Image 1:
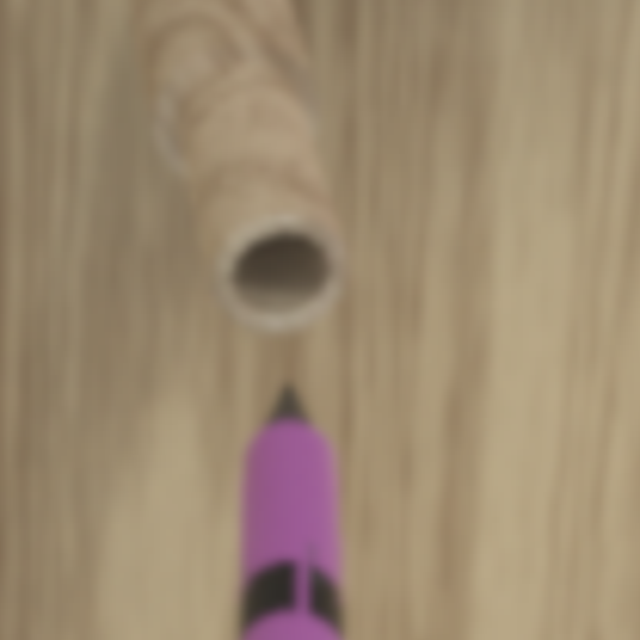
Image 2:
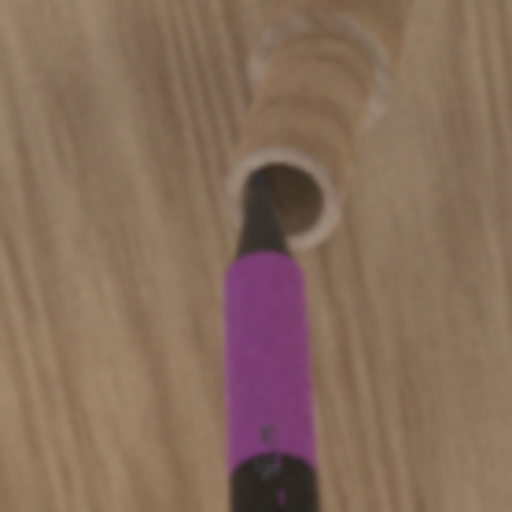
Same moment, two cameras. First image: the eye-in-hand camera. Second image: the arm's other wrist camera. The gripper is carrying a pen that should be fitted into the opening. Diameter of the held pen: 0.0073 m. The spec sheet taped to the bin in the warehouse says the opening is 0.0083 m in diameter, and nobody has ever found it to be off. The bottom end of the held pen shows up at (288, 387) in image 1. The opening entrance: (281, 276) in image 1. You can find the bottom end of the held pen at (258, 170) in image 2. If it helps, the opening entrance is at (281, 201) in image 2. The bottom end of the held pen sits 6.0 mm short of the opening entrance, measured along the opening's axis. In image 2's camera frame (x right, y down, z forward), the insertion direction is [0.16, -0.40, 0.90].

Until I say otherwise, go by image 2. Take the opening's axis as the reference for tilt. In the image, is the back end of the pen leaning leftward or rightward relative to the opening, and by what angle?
Rightward, 14°

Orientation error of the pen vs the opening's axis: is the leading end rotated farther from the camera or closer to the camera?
closer

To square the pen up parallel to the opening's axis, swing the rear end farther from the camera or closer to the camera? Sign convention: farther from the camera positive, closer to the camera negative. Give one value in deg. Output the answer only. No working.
-8

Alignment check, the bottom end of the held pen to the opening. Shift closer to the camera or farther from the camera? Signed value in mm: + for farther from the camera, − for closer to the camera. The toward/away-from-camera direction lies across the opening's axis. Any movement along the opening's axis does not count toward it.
6.2
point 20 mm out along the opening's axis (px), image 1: (320, 422)
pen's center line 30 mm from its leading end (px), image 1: (290, 555)
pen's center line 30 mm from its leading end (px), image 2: (269, 407)
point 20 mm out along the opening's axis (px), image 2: (246, 314)
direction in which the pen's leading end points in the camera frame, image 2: [-0.04, -0.57, 0.82]
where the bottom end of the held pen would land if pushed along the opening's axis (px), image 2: (269, 139)
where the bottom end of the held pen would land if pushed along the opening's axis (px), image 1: (277, 345)

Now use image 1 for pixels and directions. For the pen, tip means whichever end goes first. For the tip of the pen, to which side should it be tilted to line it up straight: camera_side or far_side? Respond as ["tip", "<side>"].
["tip", "camera_side"]

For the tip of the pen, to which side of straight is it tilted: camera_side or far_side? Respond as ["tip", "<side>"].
["tip", "far_side"]
